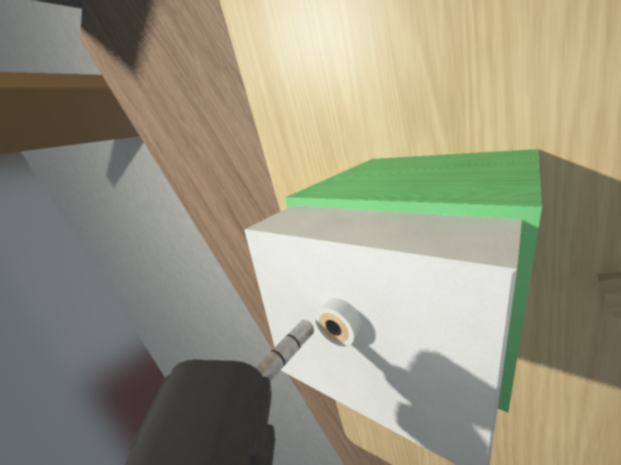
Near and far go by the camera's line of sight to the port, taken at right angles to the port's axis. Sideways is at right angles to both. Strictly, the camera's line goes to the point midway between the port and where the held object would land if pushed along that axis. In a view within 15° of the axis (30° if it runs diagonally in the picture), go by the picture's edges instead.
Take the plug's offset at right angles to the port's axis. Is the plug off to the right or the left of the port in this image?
The left

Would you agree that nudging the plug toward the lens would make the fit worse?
No
